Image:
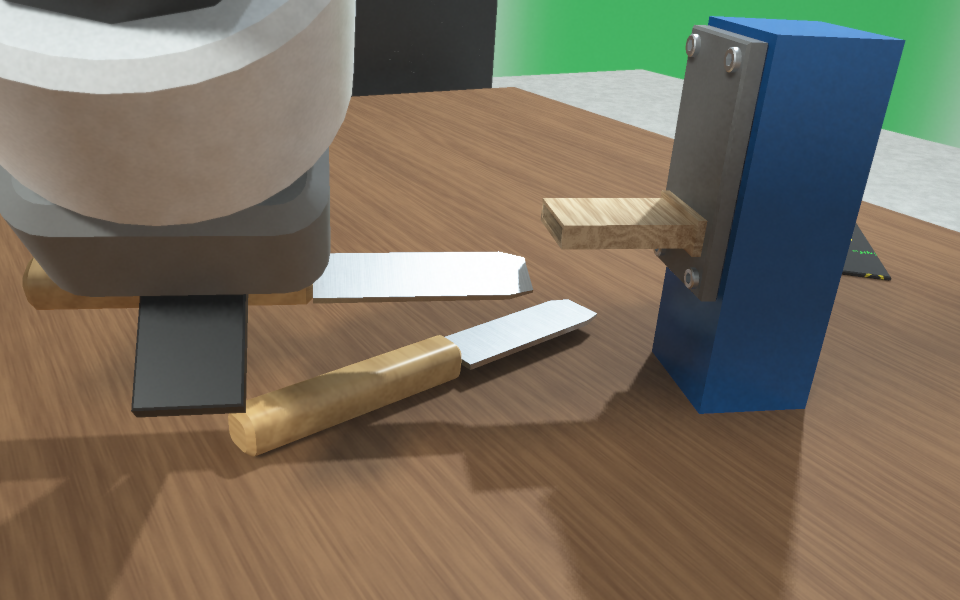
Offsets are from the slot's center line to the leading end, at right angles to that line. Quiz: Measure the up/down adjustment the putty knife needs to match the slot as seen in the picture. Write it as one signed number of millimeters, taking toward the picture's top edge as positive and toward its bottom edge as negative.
+16.2 mm

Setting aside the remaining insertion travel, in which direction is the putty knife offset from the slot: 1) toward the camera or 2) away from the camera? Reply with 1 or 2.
2

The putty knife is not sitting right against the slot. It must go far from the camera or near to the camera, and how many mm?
Near to the camera, by 5.7 mm.

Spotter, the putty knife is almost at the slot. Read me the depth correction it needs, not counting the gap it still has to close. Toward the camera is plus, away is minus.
+5.7 mm
